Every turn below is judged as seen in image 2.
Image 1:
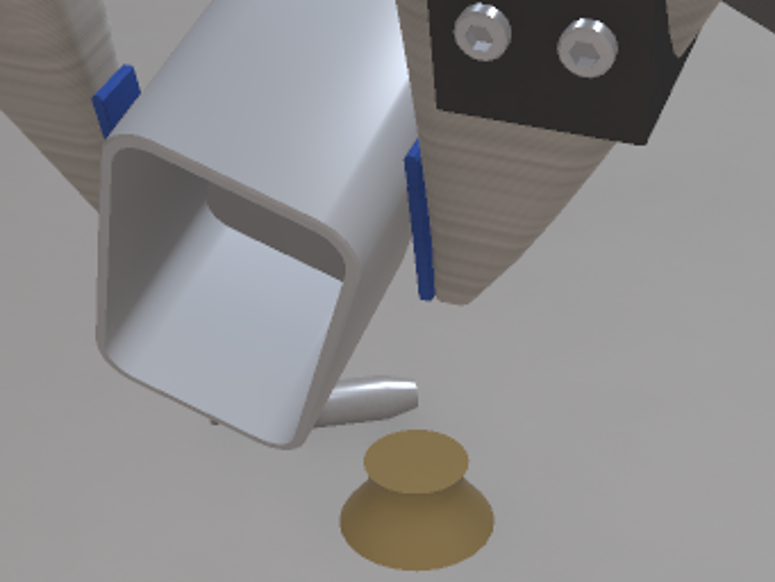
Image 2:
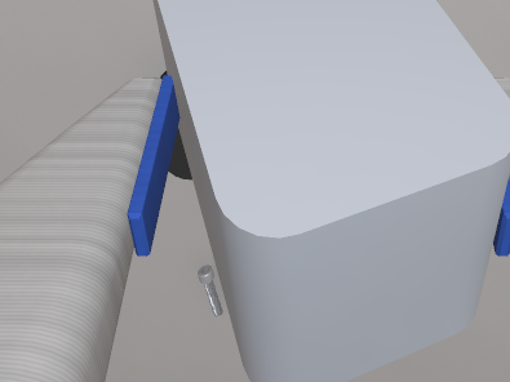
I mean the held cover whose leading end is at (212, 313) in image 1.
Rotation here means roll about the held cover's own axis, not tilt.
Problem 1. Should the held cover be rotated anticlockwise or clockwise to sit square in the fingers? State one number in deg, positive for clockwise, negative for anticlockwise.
20.9
